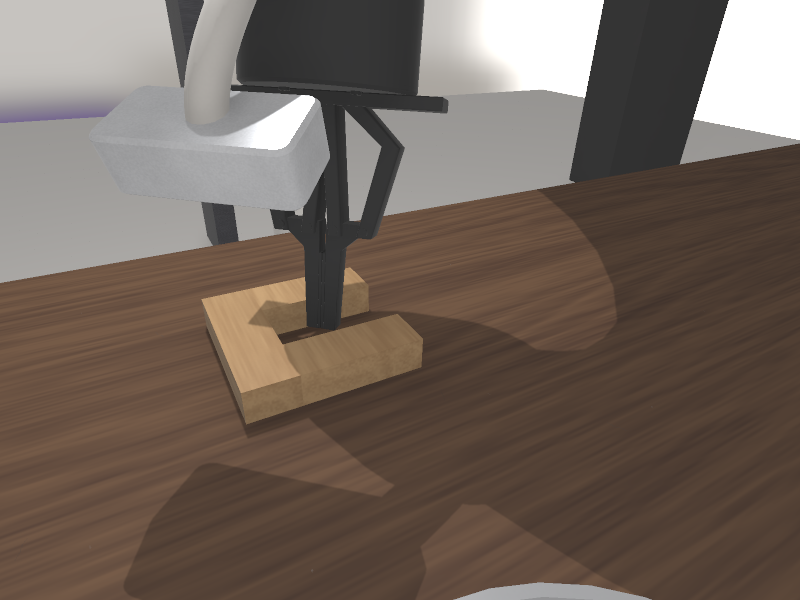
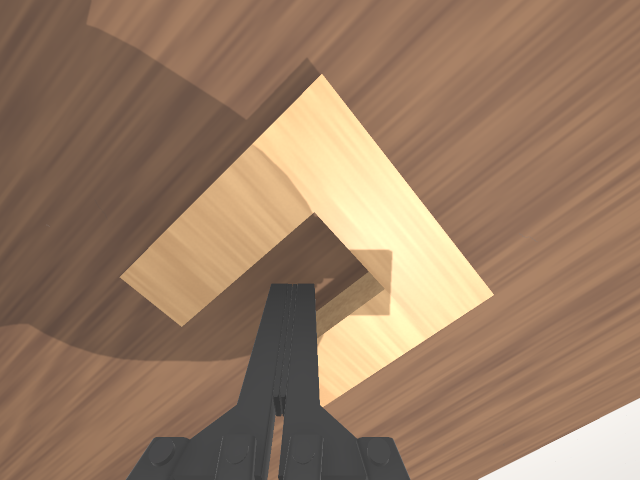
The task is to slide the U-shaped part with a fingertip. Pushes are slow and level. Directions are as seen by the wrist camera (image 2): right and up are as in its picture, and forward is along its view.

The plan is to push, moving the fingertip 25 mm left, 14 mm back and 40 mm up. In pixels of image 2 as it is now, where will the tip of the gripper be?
[210, 179]

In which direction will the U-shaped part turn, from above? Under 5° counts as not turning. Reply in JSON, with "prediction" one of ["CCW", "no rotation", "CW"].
{"prediction": "CW"}
